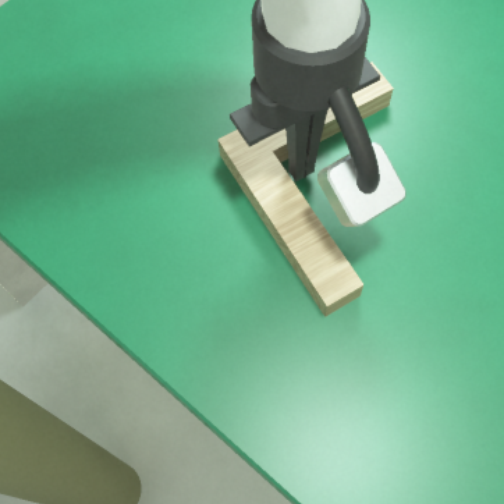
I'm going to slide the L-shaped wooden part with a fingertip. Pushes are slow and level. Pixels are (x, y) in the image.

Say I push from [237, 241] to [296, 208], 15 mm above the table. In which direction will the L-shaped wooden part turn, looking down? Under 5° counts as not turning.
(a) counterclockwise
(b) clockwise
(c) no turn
a
